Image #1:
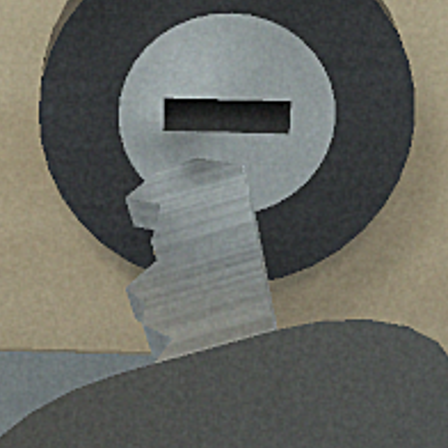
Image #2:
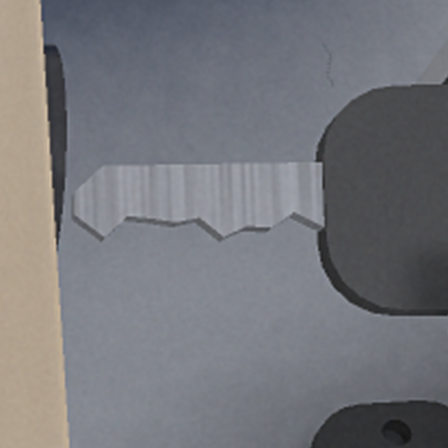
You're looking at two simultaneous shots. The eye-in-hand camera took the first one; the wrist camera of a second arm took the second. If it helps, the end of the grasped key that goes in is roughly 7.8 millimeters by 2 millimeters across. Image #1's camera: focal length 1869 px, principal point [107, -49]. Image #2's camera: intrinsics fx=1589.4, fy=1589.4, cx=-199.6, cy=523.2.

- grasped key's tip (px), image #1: [183, 176]
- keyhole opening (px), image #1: [226, 115]
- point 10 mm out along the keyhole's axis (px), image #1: [235, 181]
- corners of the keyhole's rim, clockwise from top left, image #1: [163, 97], [291, 100], [289, 133], [162, 130]
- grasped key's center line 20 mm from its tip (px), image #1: [199, 326]
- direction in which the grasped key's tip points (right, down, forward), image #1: [0.00, -0.27, 0.96]
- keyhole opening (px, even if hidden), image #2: [46, 166]
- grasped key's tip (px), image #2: [72, 206]
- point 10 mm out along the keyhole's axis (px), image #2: [144, 167]
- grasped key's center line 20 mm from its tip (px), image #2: [268, 203]
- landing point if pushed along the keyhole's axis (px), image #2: [43, 205]
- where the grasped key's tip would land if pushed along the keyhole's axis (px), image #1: [182, 157]

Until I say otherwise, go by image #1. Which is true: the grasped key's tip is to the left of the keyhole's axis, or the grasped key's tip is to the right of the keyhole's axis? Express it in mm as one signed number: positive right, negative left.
-3.1

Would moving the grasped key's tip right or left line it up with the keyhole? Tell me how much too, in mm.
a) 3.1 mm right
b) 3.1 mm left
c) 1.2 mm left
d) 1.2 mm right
a

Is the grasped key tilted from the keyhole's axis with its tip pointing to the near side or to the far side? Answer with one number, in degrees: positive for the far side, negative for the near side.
1

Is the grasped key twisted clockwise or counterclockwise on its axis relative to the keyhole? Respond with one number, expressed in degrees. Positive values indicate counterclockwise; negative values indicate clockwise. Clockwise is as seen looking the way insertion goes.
18

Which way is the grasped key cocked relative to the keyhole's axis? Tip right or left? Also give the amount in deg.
1° left

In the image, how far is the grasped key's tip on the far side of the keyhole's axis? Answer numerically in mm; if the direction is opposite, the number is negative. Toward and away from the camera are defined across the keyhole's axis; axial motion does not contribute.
2.5

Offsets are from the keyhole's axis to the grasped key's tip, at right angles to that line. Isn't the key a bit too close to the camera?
No
